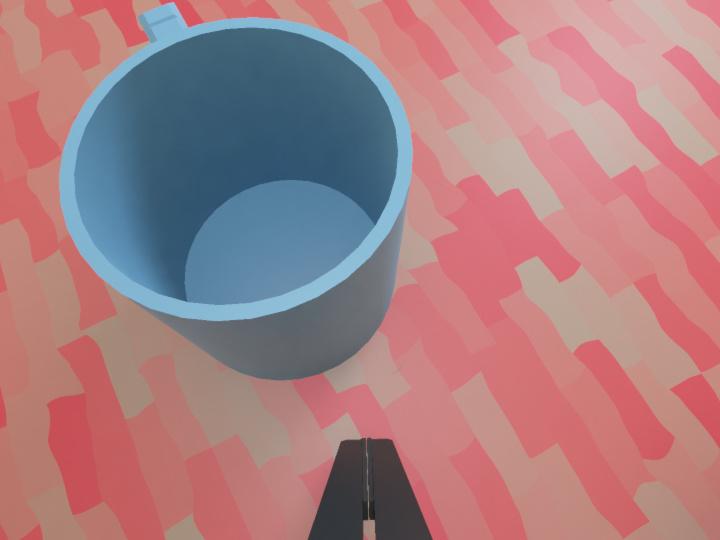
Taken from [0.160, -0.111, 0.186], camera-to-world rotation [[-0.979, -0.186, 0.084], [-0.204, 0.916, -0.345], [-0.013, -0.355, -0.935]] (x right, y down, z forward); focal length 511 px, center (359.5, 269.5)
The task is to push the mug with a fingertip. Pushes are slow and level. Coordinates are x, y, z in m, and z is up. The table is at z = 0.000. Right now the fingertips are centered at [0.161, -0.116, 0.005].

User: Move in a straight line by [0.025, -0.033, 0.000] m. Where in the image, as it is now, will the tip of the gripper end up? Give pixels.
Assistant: [318, 337]

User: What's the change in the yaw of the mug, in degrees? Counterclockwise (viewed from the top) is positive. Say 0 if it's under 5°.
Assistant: 0

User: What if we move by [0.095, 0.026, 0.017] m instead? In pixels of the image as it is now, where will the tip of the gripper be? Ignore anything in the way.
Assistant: [42, 465]

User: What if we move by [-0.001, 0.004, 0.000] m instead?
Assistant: [368, 458]

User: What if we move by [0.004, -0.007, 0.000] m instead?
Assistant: [360, 423]

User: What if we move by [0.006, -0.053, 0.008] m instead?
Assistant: [379, 287]

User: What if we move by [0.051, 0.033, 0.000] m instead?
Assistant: [190, 517]

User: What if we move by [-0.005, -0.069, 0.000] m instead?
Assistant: [416, 261]
